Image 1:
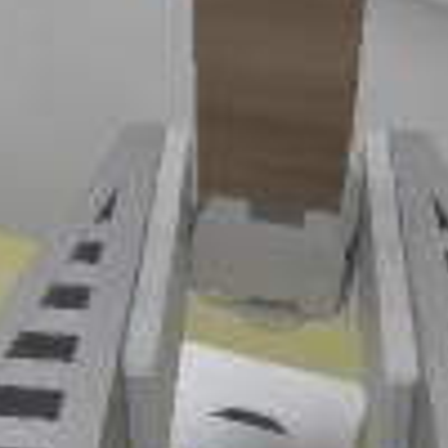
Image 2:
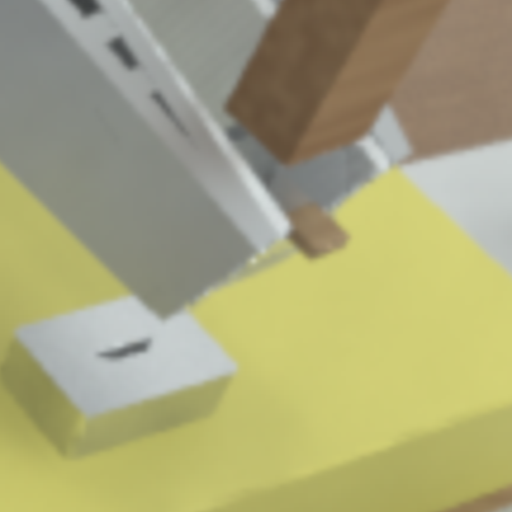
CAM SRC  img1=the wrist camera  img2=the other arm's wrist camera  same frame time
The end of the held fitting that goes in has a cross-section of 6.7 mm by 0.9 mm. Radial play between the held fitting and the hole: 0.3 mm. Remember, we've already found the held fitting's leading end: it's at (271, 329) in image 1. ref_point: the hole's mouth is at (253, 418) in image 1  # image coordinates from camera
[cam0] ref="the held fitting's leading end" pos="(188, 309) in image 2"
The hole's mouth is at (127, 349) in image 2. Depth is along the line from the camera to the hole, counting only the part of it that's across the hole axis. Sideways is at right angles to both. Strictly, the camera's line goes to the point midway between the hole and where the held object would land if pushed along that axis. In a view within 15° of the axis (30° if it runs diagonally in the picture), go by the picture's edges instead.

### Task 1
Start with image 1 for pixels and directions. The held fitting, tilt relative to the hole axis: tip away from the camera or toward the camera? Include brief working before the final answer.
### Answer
Tip at (271, 329)
30 mm back along its center line: (278, 140)
If it were straight, that would be at (275, 159)
The difference has a component of 19.8 px away from the camera
At about 9.4 px/mm, that's 19.8 / 9.4 = 2.1 mm
Its tail end leans asin(2.1 / 30) = 4° that way, so its tip points toward the camera
=> Toward
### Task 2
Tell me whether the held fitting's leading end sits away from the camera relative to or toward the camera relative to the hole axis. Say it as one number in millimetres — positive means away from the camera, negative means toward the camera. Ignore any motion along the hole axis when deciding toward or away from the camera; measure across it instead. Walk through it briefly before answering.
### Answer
Image 1: tip at (271, 329), hole at (253, 418)
Image 2: tip at (188, 309), hole at (127, 349)
Let g be the gap along the axis, d the offset away from image 1's camera, and s the offset to the right in image 1
s ≈ 1.8 mm
In image 1 it looks 9.3 mm out along the axis: 0.41 g + 0.91 d - 0.01 s = 9.3
In image 2 it looks 6.4 mm out along the axis: 0.77 g - 0.23 d - 0.59 s = 6.4
Solving: g = 11.2 mm, d = 5.2 mm
=> 5.2
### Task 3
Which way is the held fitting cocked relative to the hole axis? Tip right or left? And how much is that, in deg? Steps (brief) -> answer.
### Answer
Tip at (271, 329)
30 mm back along its center line: (278, 140)
If it were straight, that would be at (275, 159)
The difference has a component of 2.4 px right
At about 11.88 px/mm, that's 2.4 / 11.88 = 0.2 mm
Its tail end leans asin(0.2 / 30) = 0° that way
=> 0°
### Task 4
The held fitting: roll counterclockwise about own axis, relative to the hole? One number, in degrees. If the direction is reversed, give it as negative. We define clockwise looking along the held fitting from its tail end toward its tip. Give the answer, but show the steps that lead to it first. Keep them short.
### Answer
Across its tip, its midline runs from (252, 326) to (290, 332)
Matched to the hole, that would run from (252, 324) to (289, 334)
So it's rolled about 6° counterclockwise
=> 6
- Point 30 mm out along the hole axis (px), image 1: (253, 280)
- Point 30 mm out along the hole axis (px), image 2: (220, 140)
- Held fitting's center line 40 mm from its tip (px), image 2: (355, 17)
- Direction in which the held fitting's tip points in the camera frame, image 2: [-0.26, 0.64, 0.73]
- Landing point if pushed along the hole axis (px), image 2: (154, 383)
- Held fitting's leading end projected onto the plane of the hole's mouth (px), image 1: (270, 376)
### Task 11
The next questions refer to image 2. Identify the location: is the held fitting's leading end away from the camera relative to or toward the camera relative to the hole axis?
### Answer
Toward
